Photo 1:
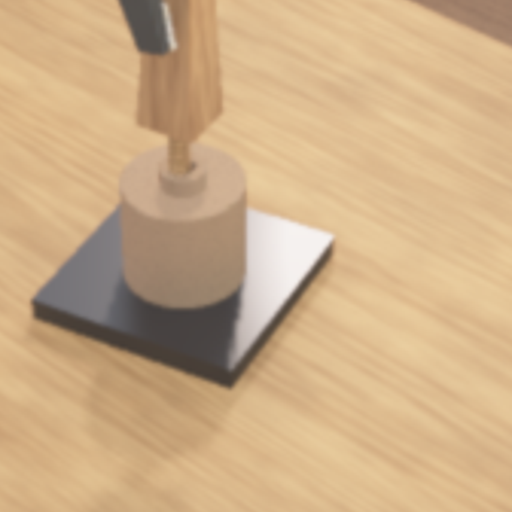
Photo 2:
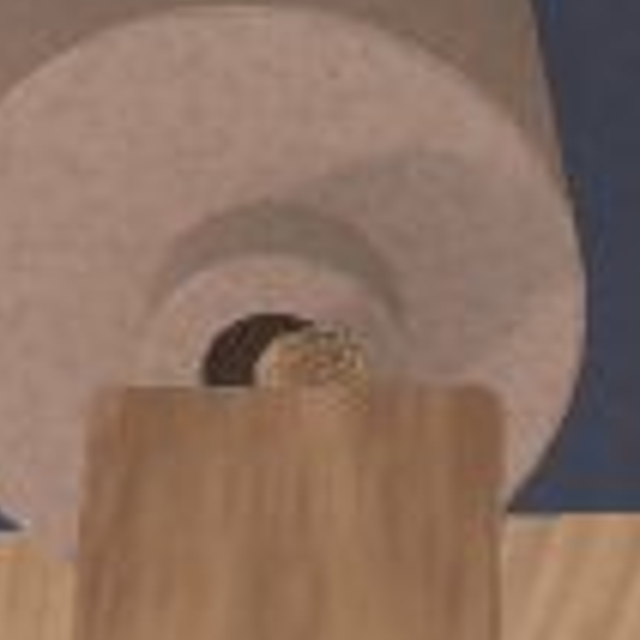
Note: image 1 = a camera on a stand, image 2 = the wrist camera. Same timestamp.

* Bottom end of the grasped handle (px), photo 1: (179, 169)
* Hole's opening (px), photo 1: (183, 165)
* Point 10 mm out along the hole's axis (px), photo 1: (182, 142)
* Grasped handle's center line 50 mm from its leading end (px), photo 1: (180, 46)
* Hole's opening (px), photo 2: (272, 377)
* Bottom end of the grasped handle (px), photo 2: (314, 380)
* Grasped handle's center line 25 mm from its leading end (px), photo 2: (297, 599)
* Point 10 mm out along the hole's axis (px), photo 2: (272, 459)
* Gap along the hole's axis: 0.3 mm
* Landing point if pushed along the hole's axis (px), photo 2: (314, 377)
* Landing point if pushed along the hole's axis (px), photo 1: (179, 169)

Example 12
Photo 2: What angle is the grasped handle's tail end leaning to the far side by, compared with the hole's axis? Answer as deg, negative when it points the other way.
0

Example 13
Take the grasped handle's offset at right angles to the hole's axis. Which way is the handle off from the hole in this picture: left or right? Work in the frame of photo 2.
right

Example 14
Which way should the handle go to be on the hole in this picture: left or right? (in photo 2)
left
